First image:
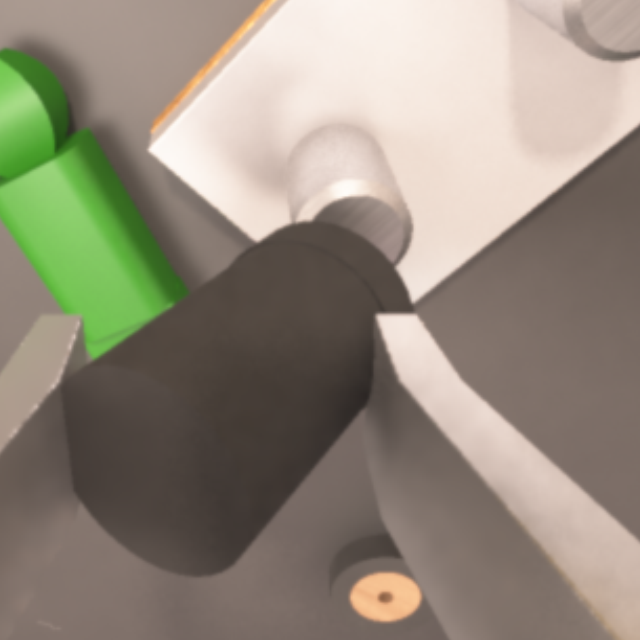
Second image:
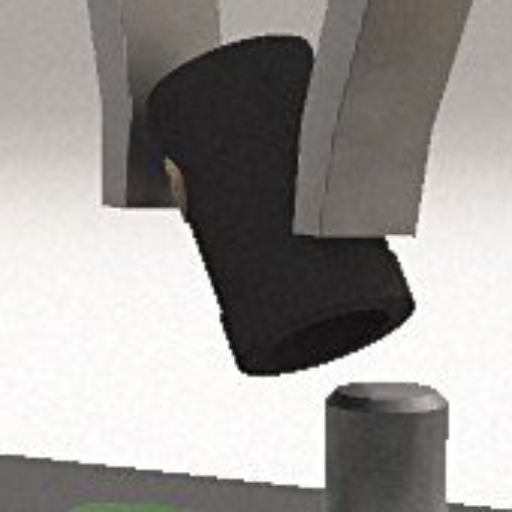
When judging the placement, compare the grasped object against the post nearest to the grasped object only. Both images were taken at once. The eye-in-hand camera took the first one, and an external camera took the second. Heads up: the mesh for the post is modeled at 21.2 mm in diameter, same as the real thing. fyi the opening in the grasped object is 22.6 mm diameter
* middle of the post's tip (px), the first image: [354, 240]
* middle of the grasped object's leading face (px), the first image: [325, 309]
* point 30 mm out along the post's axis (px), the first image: [381, 336]
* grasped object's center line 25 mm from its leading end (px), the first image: [250, 378]
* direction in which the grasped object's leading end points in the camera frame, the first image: [0.54, -0.42, 0.73]
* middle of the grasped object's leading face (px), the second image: [327, 338]
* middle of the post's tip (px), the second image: [385, 389]
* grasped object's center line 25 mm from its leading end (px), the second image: [277, 207]
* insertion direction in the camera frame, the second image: [0.01, 1.00, 0.08]
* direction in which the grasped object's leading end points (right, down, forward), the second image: [0.31, 0.88, -0.37]
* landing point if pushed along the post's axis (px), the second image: [327, 391]
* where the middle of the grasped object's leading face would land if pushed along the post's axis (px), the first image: [320, 283]

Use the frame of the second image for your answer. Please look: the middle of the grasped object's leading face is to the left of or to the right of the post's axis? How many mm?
10 mm left

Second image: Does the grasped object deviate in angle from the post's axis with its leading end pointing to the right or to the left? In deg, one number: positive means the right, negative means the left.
+20

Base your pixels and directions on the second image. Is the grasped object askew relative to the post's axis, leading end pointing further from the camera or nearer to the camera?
nearer

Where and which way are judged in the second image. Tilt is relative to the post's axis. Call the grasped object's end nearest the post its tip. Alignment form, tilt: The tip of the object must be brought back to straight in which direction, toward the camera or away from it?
The tip must be brought back 26° away from the camera.

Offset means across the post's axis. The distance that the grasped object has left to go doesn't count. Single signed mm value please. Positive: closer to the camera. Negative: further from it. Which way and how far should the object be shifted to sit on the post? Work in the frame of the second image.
-2

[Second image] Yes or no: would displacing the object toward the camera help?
No
